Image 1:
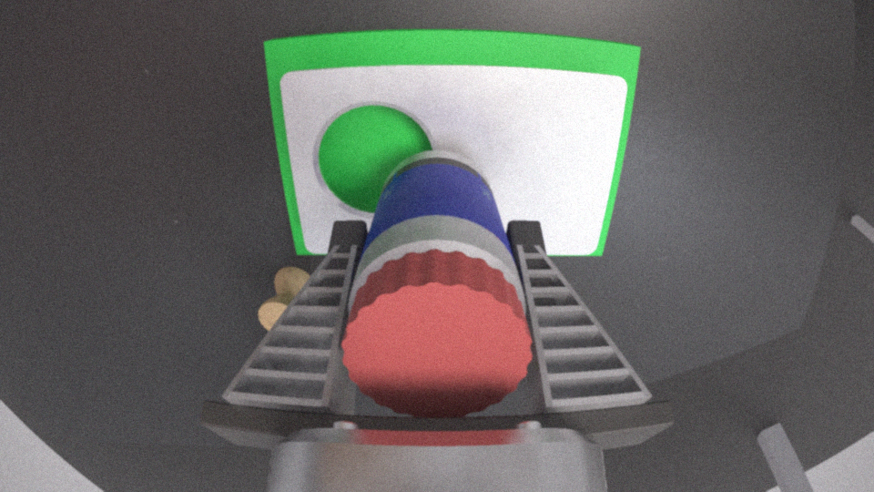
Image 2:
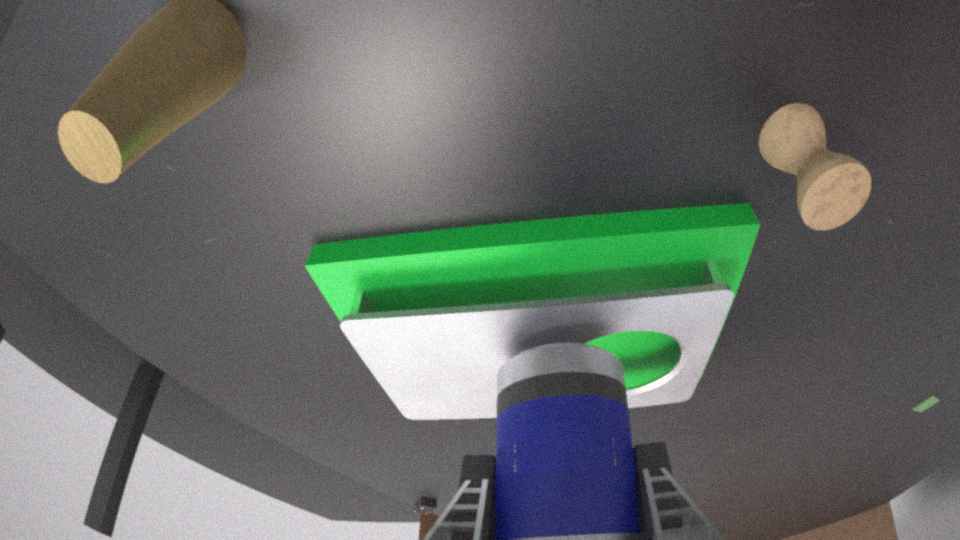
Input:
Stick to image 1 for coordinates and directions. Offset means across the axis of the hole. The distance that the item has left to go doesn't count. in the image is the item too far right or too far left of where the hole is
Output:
too far right
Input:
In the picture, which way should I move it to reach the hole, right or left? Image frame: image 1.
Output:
left
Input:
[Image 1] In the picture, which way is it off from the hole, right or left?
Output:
right
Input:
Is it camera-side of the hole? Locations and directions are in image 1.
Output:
No.
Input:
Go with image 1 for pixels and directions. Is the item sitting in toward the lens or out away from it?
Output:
out
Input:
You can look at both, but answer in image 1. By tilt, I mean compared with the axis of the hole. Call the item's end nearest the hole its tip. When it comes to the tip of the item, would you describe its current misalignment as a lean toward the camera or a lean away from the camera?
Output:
Away
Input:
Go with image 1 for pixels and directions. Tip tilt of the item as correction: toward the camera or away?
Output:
As correction, the tip should be tilted 4.1° toward the camera.
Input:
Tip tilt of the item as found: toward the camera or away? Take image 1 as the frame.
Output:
As found, the tip is tilted 4.1° away from the camera.
